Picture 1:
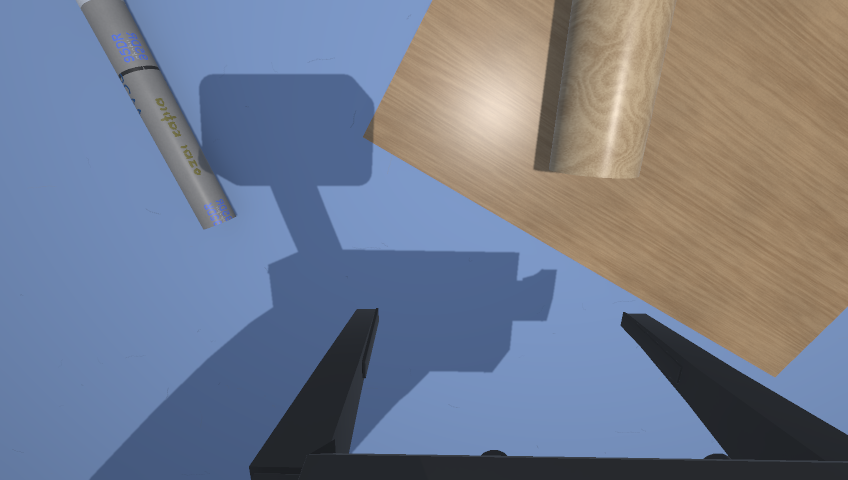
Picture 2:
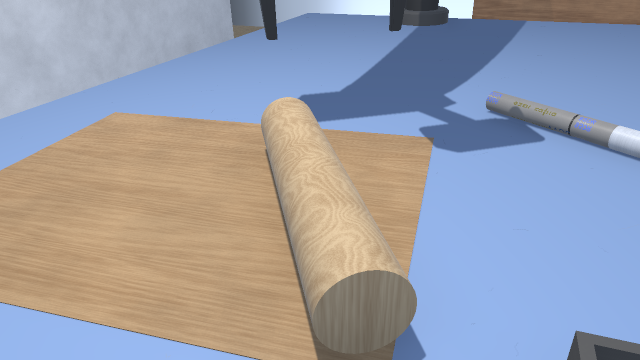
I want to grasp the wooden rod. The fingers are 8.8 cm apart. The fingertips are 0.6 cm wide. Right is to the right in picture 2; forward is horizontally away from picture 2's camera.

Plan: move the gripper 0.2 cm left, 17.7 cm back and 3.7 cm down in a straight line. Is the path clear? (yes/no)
yes
